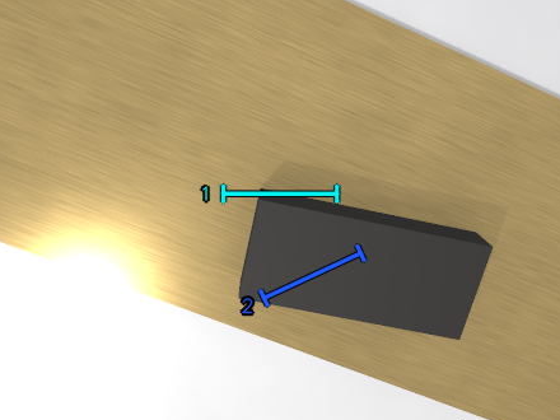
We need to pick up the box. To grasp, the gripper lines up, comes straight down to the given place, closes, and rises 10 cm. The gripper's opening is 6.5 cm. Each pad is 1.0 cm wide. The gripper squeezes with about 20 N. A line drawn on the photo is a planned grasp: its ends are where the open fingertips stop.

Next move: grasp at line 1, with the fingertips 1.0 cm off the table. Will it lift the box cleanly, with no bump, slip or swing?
No
